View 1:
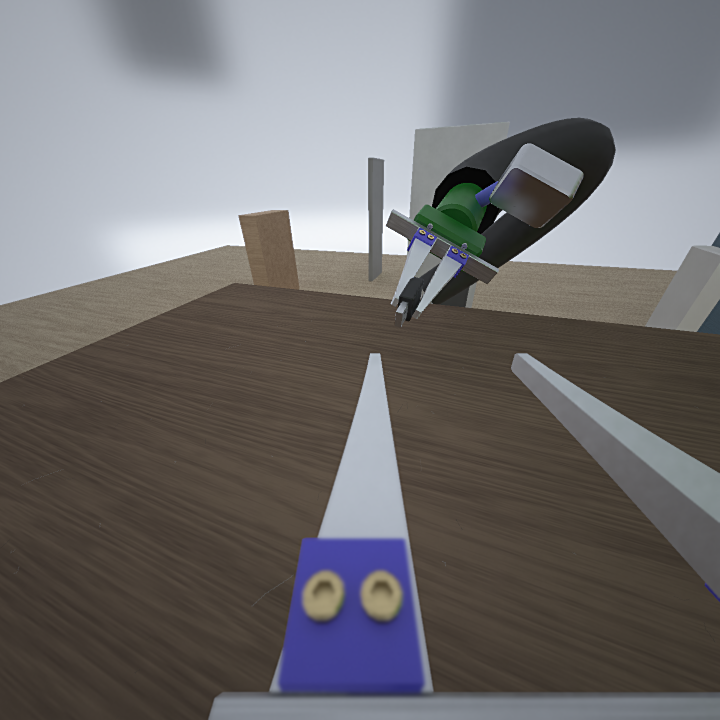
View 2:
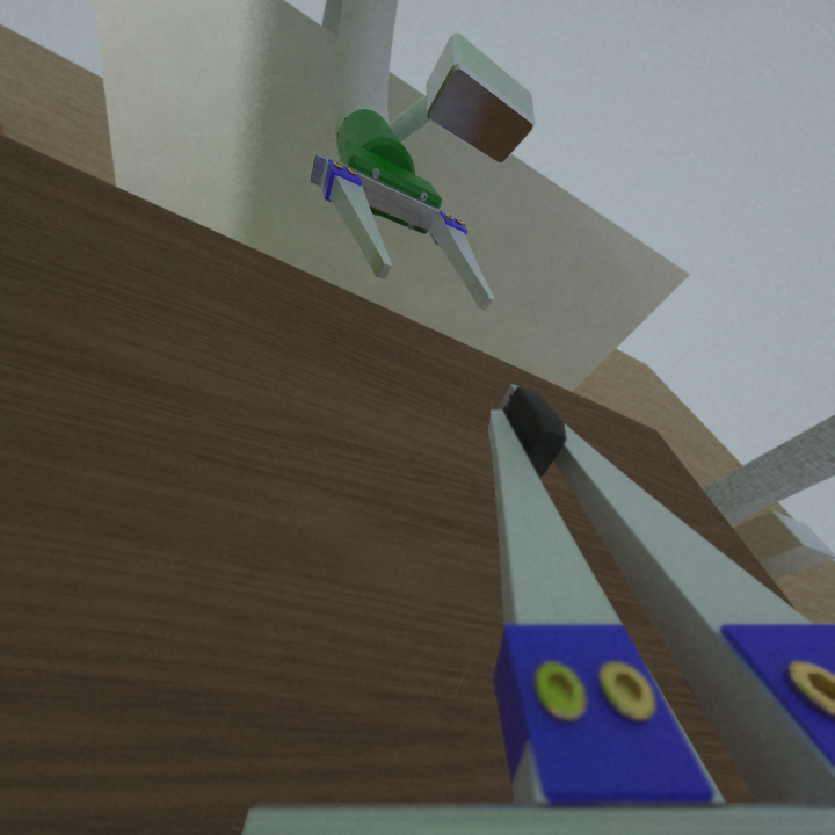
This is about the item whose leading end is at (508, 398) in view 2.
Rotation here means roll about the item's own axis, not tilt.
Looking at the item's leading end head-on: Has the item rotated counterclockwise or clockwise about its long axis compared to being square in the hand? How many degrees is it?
19° counterclockwise
